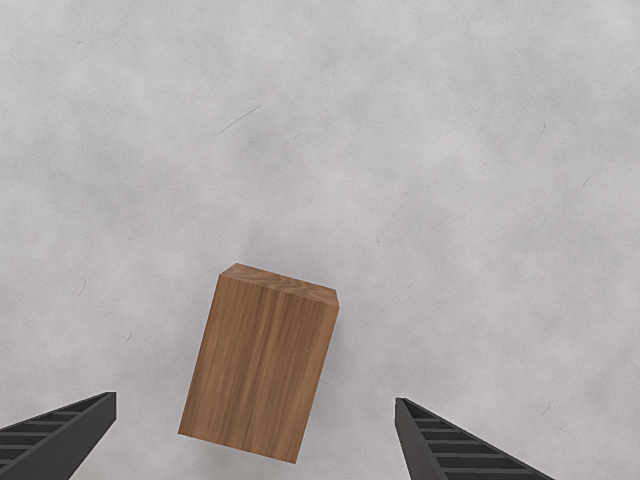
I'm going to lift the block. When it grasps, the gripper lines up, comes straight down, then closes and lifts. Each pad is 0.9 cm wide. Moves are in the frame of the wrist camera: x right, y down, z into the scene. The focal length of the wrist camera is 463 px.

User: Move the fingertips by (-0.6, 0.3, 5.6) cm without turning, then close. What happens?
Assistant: It's held firmly, and lifts cleanly.

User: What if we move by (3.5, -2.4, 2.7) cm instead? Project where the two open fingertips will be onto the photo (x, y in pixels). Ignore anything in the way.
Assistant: (239, 318) and (475, 323)

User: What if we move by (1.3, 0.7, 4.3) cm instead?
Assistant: (193, 386) and (408, 390)

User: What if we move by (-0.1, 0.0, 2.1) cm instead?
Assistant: (140, 384) and (384, 389)
